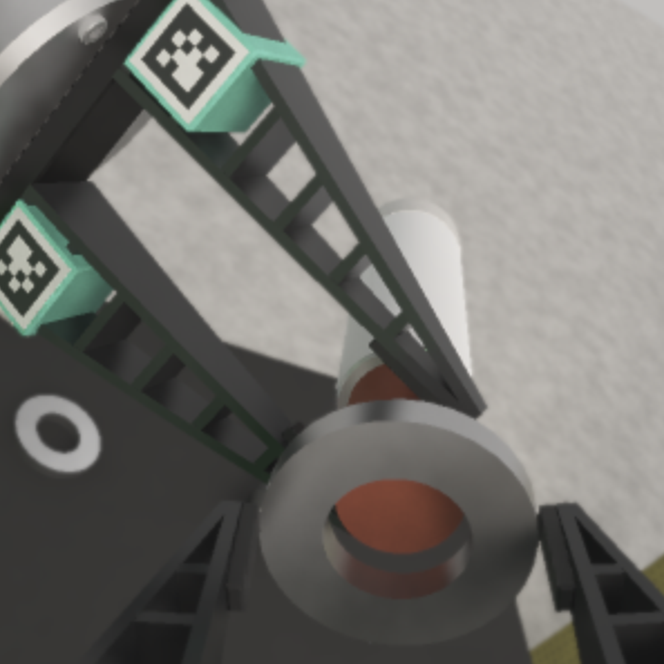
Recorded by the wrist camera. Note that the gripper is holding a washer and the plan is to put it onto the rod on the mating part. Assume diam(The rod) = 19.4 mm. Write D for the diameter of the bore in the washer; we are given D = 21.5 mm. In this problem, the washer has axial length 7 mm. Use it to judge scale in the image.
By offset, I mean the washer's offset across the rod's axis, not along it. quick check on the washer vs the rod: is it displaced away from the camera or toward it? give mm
away from the camera, 2 mm
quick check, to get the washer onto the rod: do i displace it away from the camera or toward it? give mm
toward the camera, 2 mm
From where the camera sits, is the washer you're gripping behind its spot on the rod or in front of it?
Behind
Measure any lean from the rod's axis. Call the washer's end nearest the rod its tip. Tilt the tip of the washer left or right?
Left
